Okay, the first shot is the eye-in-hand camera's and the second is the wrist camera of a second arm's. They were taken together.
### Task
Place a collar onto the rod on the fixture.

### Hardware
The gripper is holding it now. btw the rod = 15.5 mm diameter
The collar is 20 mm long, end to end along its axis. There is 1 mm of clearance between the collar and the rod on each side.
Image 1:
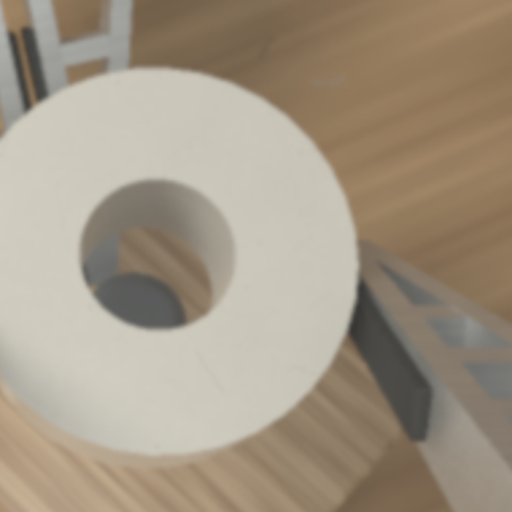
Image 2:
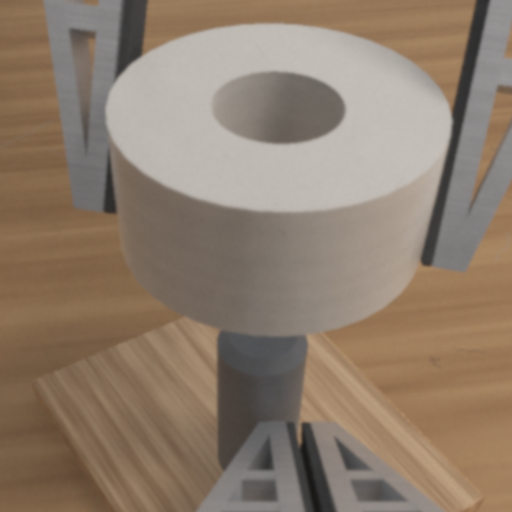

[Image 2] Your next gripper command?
It's lined up and straight, so guide it straight on.
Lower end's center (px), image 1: (144, 293)
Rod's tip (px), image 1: (135, 320)
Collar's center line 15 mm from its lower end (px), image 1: (153, 264)
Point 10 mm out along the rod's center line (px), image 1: (140, 306)
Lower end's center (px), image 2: (270, 231)
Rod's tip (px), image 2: (262, 334)
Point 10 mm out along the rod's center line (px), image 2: (265, 288)
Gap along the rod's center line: 20.6 mm
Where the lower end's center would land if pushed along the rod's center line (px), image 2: (265, 332)
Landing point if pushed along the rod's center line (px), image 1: (133, 323)
